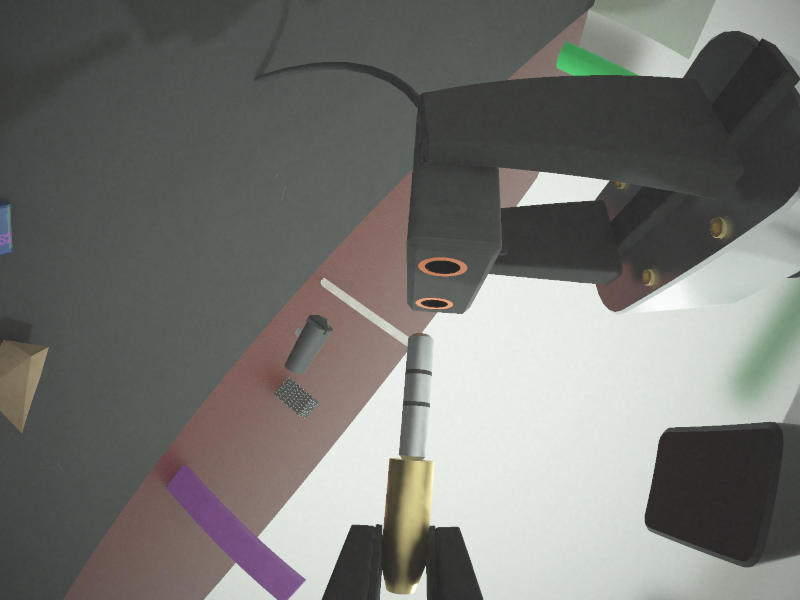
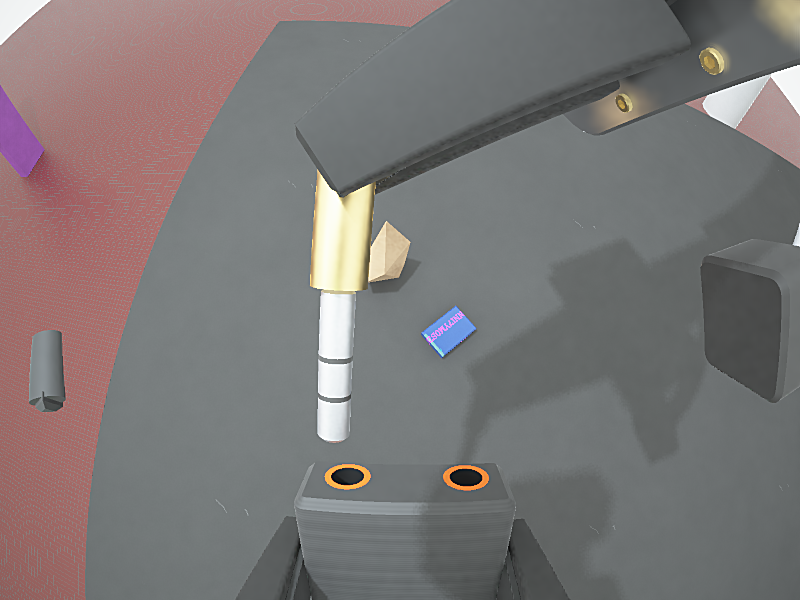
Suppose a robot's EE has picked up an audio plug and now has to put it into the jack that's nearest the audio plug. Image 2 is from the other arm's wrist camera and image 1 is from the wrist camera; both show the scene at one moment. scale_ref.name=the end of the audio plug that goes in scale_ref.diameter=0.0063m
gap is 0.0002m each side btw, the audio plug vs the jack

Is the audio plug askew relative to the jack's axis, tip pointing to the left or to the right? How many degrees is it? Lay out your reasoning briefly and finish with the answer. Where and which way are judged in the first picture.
Tip at (421, 335)
50 mm back along its center line: (405, 542)
If it were straight, that would be at (405, 538)
The difference has a component of 0.4 px to the right
At about 4.31 px/mm, that's 0.4 / 4.31 = 0.1 mm
Its rear end leans asin(0.1 / 50) = 0° that way
Answer: 0°
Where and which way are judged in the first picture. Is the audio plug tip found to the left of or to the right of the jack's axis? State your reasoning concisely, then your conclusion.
Tip at (421, 335), jack at (434, 303)
Gap along the axis ≈ 7.5 mm
Pushed straight in, it lands at (423, 306)
Its miss has a component of 11.0 px to the left
Scale that way ≈ 4.06 px/mm
Offset = 11.0 / 4.06 = 2.7 mm
Answer: Left
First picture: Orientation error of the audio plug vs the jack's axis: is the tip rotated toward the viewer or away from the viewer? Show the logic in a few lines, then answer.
If it were straight, the audio plug would be seen about 78° from end-on
It's seen about 74° from end-on
Its rear end leans 78 - 74 = 4° toward the viewer, so its tip points away from the viewer
Answer: Away
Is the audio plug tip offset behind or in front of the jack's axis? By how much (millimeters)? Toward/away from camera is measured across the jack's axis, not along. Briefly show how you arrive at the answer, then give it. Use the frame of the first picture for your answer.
The first picture: tip at (421, 335), jack at (434, 303)
The second picture: tip at (333, 437), jack at (347, 476)
Let g be the gap along the axis, d the offset away from the first picture's camera, and s the offset to the right in the first picture
s ≈ -2.7 mm
In the first picture it looks 8.0 mm out along the axis: 0.96 g + 0.29 d = 8.0
In the second picture it looks -2.3 mm across the axis (right is positive): -0.99 d - 0.14 s = -2.3
Solving: g = 7.5 mm, d = 2.7 mm
Answer: Behind, 2.7 mm
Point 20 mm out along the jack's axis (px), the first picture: (429, 386)
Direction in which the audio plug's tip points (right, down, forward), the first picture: [0.08, -0.93, 0.36]
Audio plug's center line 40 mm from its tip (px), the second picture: (342, 230)
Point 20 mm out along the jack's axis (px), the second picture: (342, 384)
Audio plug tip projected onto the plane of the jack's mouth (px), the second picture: (335, 468)
